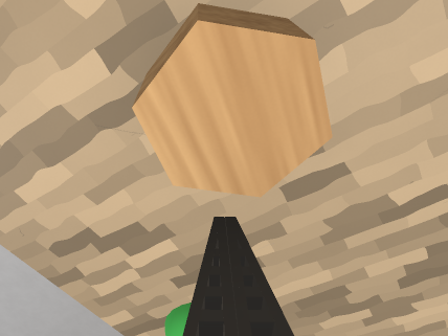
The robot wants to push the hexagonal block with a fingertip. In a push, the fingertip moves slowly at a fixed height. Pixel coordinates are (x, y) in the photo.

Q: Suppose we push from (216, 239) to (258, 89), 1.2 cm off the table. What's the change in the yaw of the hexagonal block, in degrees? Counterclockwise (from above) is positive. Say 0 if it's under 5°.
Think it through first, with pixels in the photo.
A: In the photo, it goes mostly up.
The center of mass is at (230, 102). Projected to the push's height, it's at (229, 98).
The push's line passes right of the center of mass.
Pushing up, right of the center of mass, turns it counterclockwise.
Answer: 23
